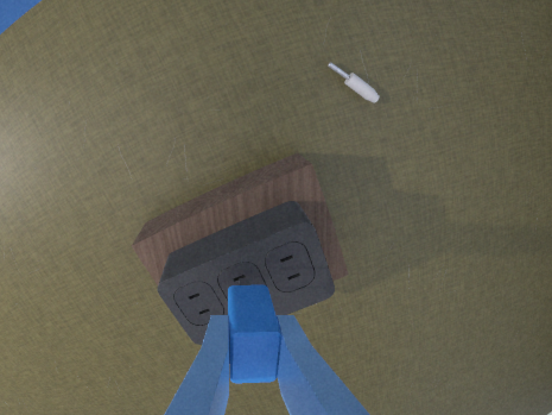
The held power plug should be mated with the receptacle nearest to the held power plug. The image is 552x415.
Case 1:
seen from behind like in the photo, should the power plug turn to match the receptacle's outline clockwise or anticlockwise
anticlockwise

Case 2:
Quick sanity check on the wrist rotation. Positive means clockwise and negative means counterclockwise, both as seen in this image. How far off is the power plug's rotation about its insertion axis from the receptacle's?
25°

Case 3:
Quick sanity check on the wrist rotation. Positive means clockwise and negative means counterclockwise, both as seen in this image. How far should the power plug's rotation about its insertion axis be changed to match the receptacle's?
-25°

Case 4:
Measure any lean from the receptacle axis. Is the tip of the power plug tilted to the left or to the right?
The tip is tilted to the left.

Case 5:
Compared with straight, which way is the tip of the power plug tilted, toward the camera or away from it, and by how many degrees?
Away from the camera, 5°

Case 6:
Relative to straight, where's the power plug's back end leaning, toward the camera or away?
It's leaning toward the camera.

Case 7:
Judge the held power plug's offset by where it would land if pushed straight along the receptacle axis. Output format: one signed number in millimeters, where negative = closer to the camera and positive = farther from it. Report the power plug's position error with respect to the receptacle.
-6.7

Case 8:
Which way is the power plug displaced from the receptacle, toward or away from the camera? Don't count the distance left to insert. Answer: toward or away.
toward
